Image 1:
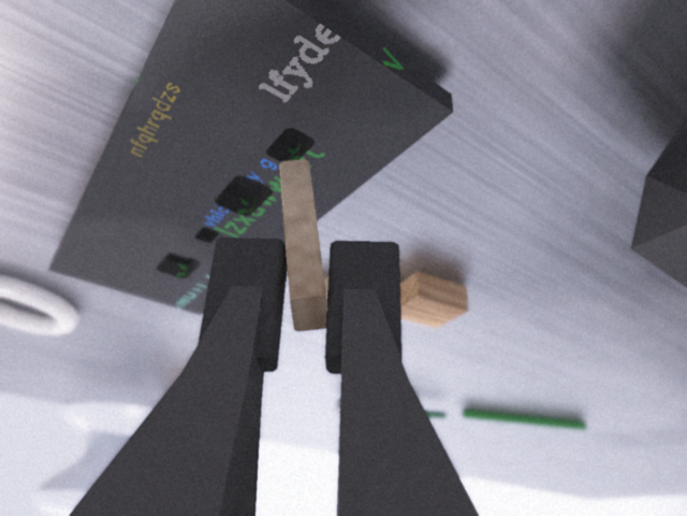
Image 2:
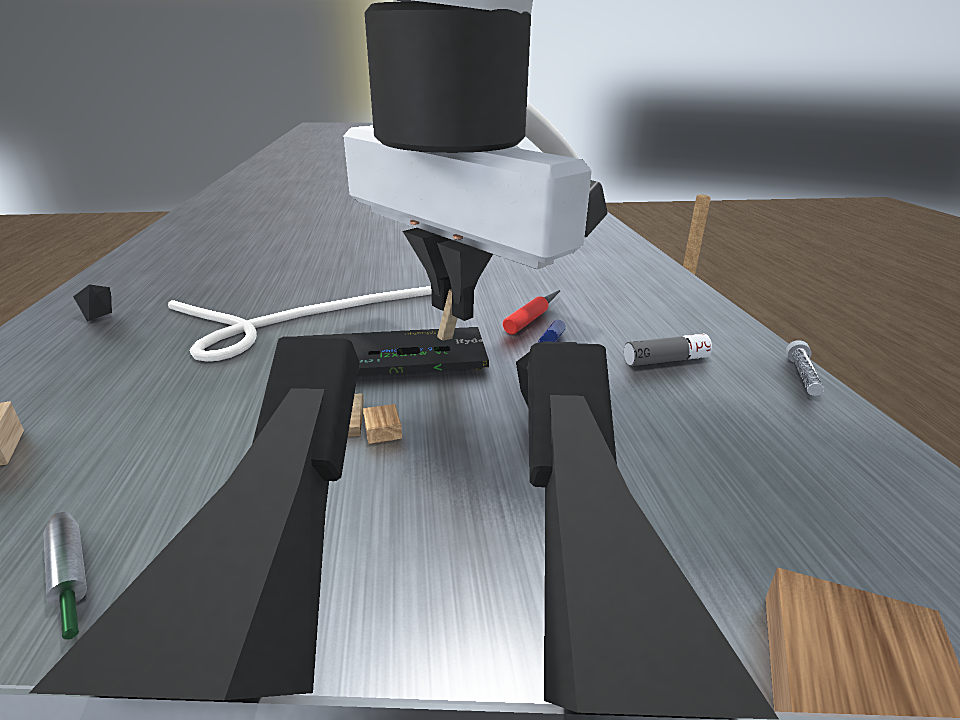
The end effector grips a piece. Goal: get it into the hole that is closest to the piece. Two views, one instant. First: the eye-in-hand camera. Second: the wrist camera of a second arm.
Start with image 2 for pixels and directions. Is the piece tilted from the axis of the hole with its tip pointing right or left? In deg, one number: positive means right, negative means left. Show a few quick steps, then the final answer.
Tip at (444, 337)
10 mm back along its center line: (448, 322)
If it were straight, that would be at (444, 321)
The difference has a component of 4.3 px right
At about 1.75 px/mm, that's 4.3 / 1.75 = 2.5 mm
Its rear end leans asin(2.5 / 10) = 14° that way, so its tip points left
=> -14
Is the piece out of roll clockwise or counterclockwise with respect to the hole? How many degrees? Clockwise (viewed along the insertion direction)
Counterclockwise, 36°
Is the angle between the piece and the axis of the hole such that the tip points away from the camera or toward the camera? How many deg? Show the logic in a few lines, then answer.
Tip at (444, 337)
10 mm back along its center line: (448, 322)
If it were straight, that would be at (444, 321)
The difference has a component of 0.1 px toward the camera
At about 0.73 px/mm, that's 0.1 / 0.73 = 0.1 mm
Its rear end leans asin(0.1 / 10) = 1° that way, so its tip points away from the camera
=> Away, 1°
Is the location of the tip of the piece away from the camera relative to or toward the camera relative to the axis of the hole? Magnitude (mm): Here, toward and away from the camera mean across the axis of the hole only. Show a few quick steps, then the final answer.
Image 2: tip at (444, 337), hole at (442, 348)
Image 1: tip at (295, 178), hole at (290, 147)
Let g be the gap along the axis, d the offset away from image 2's camera, and s the offset to the right in image 2
s ≈ 1.6 mm
In image 2 it looks 6.6 mm out along the axis: 0.89 g + 0.46 d = 6.6
In image 1 it looks 1.8 mm across the axis (right is positive): -0.87 d + 0.5 s = 1.8
Solving: g = 8.0 mm, d = -1.1 mm
=> Toward, 1.1 mm
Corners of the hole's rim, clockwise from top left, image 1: (288, 125), (317, 140), (291, 167), (263, 153)
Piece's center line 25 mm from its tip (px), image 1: (307, 288)
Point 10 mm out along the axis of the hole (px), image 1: (284, 189)
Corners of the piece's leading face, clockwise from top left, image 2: (436, 336), (447, 334), (452, 338), (442, 340)
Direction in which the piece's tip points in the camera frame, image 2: [-0.25, 0.85, 0.46]
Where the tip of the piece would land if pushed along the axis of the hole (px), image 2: (445, 349)
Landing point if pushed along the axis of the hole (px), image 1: (299, 145)
